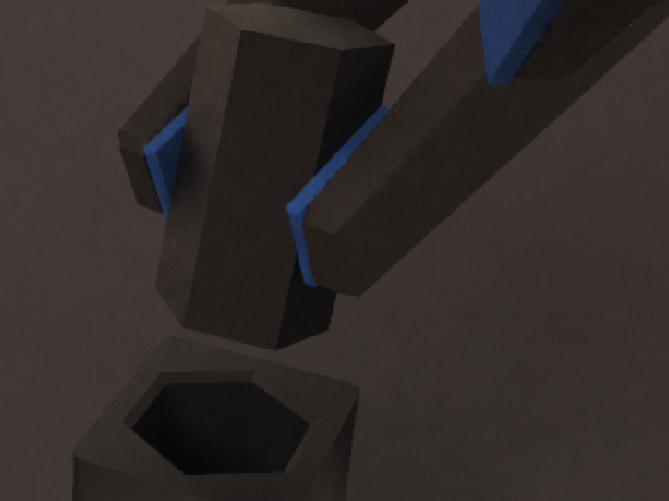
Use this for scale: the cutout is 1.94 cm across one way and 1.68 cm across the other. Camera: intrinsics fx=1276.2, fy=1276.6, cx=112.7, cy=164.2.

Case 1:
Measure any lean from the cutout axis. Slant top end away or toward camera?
toward

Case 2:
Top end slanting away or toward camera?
away

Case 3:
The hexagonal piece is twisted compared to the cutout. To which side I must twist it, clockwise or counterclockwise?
Counterclockwise

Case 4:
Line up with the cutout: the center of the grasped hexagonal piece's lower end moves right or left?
left

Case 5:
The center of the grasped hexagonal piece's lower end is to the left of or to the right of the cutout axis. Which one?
right

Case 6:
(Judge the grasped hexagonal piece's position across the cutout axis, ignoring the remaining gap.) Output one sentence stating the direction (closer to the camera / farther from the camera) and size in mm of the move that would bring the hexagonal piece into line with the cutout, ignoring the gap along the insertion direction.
Move it 2 mm closer to the camera.

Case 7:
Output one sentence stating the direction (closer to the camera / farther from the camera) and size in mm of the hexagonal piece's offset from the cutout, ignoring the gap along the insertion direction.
The hexagonal piece is 2 mm farther from the camera.

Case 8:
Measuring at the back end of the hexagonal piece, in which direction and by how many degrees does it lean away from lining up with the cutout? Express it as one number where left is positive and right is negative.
-6.4°

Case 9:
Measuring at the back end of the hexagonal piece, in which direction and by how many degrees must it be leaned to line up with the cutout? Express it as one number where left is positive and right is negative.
+6.4°

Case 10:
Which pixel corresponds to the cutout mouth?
(222, 419)

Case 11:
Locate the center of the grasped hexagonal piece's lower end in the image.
(240, 308)

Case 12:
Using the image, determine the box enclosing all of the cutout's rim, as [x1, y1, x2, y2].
[136, 374, 308, 468]

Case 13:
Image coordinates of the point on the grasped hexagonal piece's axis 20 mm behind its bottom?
(278, 127)

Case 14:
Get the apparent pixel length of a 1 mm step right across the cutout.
9.4

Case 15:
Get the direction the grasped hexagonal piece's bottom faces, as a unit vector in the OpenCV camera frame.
[-0.16, 0.94, 0.31]

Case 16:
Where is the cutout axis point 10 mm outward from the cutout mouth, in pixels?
(229, 338)

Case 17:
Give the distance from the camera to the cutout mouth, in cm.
13.9 cm

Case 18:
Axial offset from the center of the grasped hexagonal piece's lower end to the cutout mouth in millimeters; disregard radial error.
12 mm

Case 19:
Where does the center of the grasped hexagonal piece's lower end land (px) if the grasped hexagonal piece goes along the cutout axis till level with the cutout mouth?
(231, 407)
